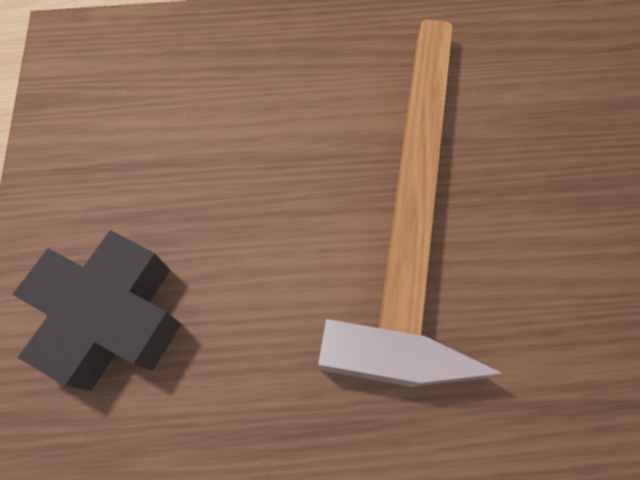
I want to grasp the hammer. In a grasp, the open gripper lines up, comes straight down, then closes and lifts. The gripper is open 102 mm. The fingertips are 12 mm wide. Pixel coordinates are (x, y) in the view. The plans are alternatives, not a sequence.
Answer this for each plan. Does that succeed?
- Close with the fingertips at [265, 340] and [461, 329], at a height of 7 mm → Yes
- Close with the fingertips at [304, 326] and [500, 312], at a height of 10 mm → Yes
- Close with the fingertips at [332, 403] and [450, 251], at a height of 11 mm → Yes
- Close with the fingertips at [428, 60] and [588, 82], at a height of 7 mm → No
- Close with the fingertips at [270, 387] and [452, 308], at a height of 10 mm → Yes
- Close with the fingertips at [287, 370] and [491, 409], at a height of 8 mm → No
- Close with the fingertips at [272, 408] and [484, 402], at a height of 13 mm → No
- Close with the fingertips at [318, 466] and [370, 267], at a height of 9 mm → Yes
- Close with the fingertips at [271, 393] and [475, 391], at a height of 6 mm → No
